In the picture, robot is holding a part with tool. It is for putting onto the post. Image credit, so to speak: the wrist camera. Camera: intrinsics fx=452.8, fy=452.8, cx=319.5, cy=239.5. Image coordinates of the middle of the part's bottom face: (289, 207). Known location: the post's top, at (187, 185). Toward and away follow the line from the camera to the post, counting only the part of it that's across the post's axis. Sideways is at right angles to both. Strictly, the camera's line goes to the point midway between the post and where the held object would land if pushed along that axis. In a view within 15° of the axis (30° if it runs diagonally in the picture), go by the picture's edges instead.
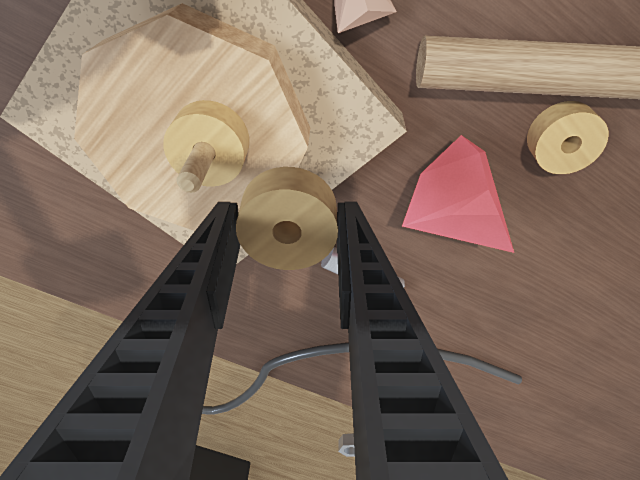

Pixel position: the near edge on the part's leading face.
(305, 169)

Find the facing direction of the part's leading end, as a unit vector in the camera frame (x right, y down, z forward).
[0.00, -0.63, 0.78]

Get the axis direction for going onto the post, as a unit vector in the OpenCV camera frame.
[0.04, -0.63, 0.78]

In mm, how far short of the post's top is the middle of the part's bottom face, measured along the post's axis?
9 mm

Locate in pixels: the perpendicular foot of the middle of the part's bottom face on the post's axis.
(179, 201)

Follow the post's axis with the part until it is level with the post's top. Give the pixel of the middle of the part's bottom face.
(292, 191)

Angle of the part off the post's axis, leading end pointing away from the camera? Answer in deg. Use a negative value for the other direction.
1.1

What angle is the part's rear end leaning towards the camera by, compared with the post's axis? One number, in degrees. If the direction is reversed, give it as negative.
1.1

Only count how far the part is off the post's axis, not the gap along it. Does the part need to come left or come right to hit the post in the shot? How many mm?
Left, 32 mm

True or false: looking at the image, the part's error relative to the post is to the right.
True
